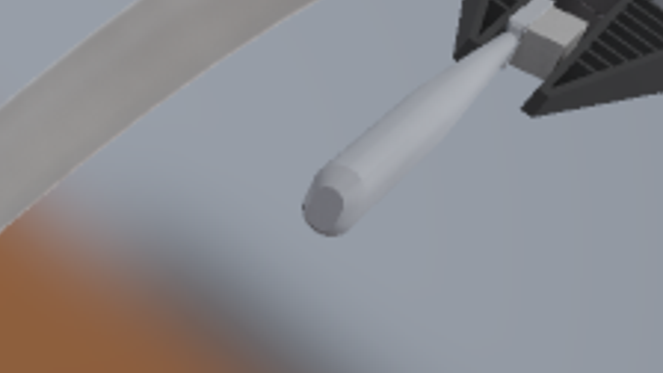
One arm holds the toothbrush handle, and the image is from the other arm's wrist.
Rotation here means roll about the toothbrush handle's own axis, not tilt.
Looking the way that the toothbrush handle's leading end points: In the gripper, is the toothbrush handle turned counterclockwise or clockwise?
Clockwise
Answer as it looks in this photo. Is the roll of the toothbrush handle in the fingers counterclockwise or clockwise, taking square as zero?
Counterclockwise
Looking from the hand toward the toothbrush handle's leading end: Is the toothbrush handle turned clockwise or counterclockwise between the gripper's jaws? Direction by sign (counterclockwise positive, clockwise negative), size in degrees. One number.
-11
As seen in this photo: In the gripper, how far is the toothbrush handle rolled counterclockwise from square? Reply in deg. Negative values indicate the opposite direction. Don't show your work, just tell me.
11
